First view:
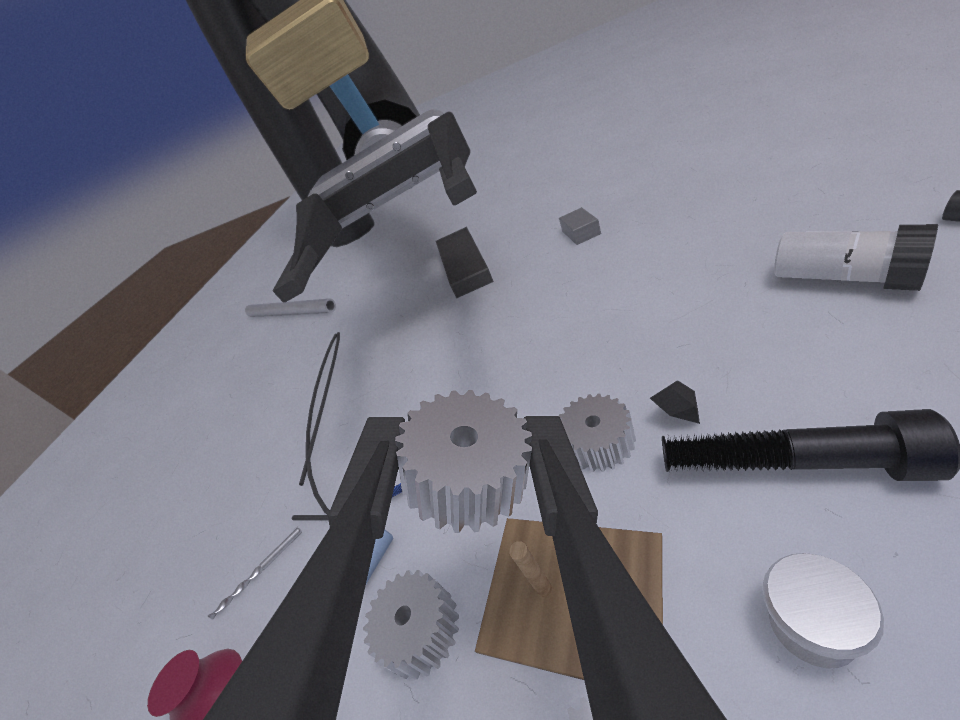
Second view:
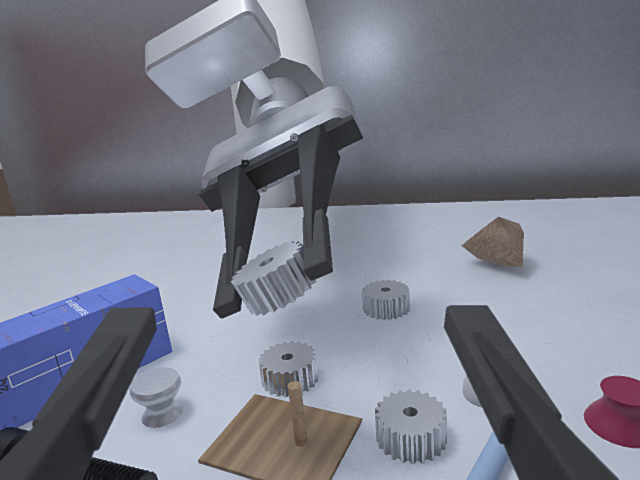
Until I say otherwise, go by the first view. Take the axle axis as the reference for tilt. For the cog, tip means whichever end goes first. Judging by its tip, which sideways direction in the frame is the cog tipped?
Left

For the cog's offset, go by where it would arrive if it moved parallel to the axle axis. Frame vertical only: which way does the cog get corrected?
Toward the top

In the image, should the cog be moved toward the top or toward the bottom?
Top

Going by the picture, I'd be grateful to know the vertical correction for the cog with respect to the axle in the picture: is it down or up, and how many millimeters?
Up, 0.8 mm

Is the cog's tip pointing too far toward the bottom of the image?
Yes

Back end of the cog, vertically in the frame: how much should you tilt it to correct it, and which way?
1.7°, down
